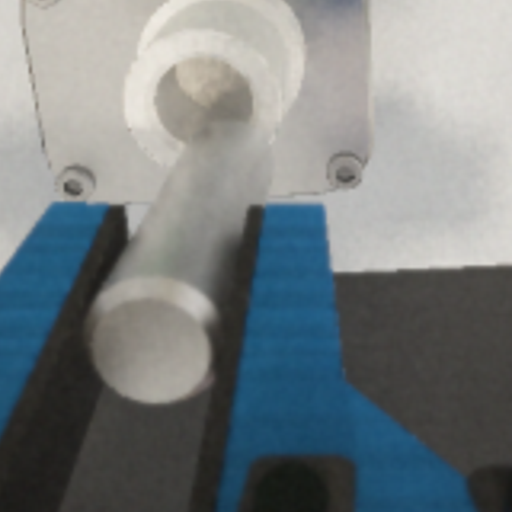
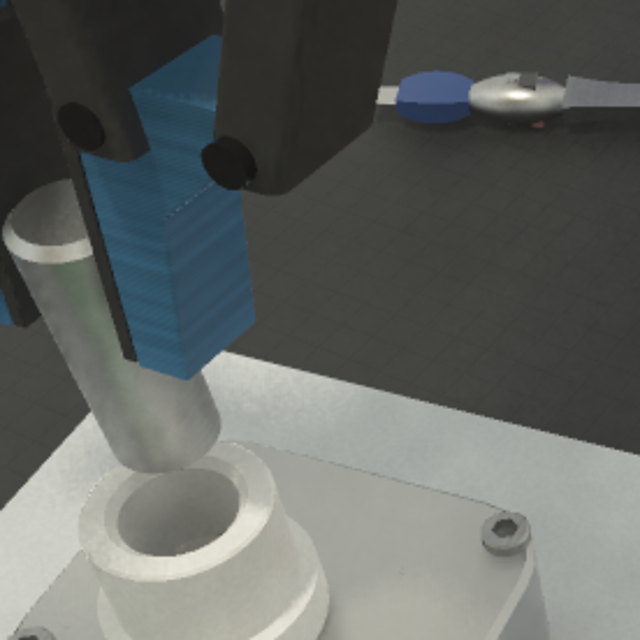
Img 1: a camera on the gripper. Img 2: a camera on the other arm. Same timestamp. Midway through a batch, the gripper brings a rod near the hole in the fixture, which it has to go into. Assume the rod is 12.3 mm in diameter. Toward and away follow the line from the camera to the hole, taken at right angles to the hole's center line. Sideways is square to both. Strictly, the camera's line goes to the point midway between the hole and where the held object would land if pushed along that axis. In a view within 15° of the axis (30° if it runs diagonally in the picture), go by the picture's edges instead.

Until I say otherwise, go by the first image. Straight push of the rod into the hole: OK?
Not yet. Tilt the rod's rear end 3° right and 3° away from the camera, pivoting on its tip. Move the rod 6.1 mm left and 4.1 mm towards the camera. Then guide it straight in.
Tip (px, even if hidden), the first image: [230, 159]
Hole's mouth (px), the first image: [202, 106]
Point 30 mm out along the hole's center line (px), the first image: [140, 244]
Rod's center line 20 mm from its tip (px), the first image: [195, 244]
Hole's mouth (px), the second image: [176, 505]
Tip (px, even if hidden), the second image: [169, 439]
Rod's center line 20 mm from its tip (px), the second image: [114, 320]
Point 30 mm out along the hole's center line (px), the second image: [95, 311]
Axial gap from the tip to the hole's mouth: 3.6 mm
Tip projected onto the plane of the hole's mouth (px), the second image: [178, 459]
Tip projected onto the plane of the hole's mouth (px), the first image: [234, 146]
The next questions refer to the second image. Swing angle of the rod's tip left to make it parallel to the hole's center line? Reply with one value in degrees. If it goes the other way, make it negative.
2
